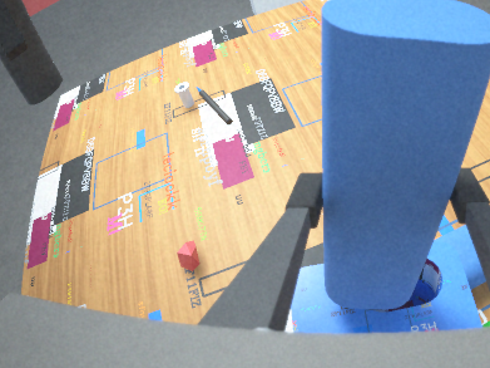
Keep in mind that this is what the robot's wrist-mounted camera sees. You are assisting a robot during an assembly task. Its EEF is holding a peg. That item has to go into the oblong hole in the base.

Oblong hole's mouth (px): (399, 283)
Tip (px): (369, 283)
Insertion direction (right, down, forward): [0.10, 0.65, 0.75]
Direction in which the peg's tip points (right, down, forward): [-0.03, 0.68, 0.73]
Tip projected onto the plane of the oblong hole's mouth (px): (370, 293)
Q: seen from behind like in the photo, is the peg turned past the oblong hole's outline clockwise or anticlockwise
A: clockwise
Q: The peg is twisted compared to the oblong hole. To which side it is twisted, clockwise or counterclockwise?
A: Clockwise
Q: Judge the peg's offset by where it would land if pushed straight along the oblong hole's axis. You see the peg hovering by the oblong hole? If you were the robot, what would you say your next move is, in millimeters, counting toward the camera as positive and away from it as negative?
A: -5.2 mm
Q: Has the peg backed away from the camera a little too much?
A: No
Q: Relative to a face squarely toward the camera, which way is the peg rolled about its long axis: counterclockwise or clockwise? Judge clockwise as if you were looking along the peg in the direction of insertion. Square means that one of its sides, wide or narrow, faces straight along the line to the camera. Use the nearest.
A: Counterclockwise
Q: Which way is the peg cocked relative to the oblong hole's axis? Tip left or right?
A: Left
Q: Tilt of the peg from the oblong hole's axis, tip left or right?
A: Left
